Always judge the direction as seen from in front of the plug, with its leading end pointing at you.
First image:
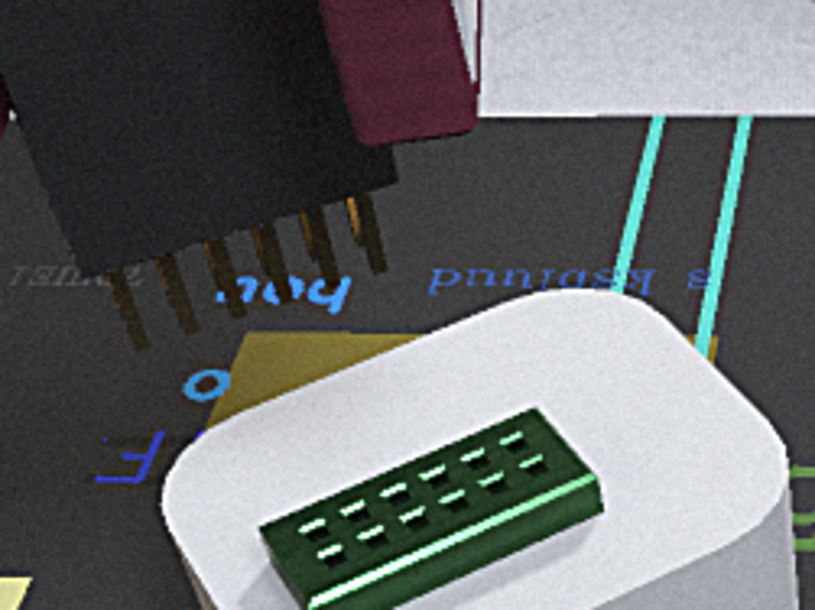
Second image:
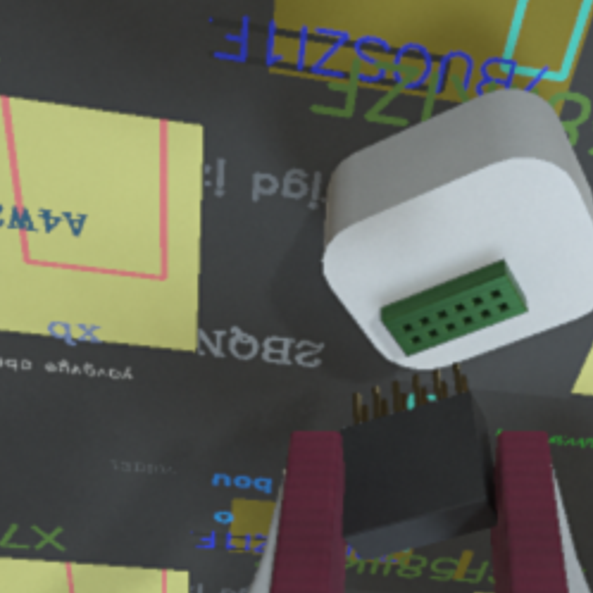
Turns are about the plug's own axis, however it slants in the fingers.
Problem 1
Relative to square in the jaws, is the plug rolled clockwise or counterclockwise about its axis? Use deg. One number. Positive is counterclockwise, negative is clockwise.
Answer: -21
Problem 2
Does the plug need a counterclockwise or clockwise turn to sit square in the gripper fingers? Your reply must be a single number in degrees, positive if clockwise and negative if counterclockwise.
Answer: -21
